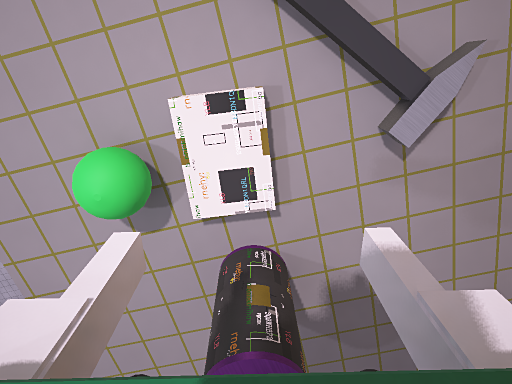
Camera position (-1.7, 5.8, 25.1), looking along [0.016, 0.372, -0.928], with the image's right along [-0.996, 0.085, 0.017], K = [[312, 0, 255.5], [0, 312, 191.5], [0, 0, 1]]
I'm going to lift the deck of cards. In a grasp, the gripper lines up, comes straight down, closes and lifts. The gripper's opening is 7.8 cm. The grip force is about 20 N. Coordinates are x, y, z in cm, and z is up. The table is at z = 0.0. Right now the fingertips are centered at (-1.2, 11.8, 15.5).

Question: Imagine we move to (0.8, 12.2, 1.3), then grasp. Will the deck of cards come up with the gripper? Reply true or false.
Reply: true

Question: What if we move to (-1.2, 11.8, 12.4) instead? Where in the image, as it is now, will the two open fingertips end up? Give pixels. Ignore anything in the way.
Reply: (165, 212) and (338, 209)
